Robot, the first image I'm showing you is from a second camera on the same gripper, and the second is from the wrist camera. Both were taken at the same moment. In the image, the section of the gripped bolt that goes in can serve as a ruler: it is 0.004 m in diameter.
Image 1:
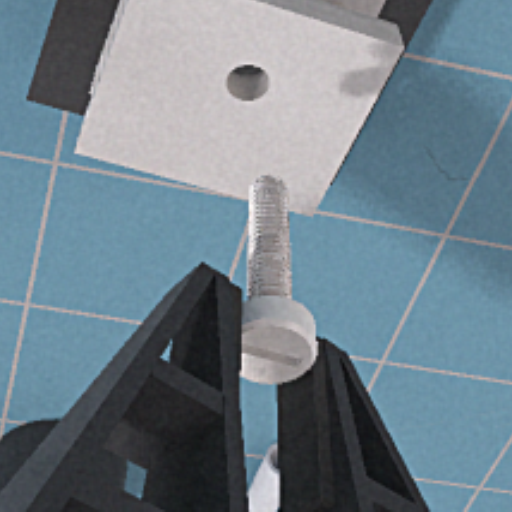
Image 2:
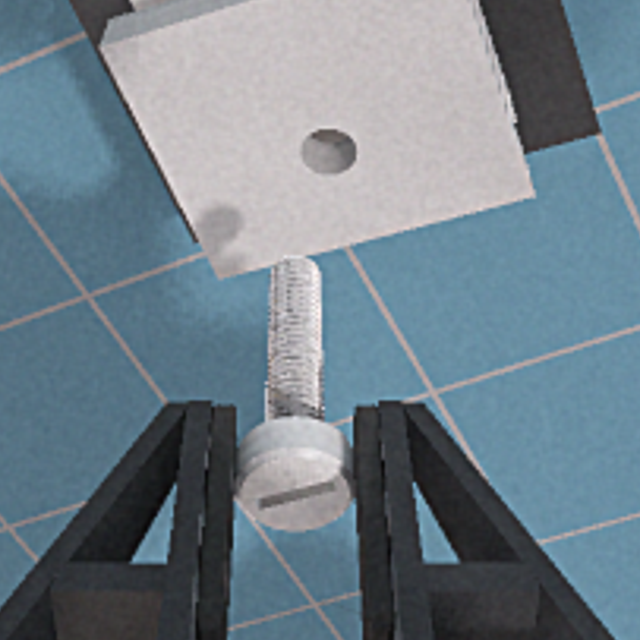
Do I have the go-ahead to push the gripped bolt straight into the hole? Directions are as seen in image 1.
No. Shift the gripped bolt 2 mm left and 2 mm to the near side. Then push it straight in.
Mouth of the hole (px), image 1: (247, 83)
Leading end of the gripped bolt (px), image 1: (268, 188)
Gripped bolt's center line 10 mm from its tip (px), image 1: (269, 264)
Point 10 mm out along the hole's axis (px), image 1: (248, 139)
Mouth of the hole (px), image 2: (328, 152)
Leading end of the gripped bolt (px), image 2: (295, 273)
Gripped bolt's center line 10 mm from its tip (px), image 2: (295, 374)
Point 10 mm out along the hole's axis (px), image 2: (327, 225)
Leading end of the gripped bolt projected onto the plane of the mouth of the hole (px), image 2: (301, 151)
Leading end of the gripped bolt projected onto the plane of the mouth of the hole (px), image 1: (264, 94)
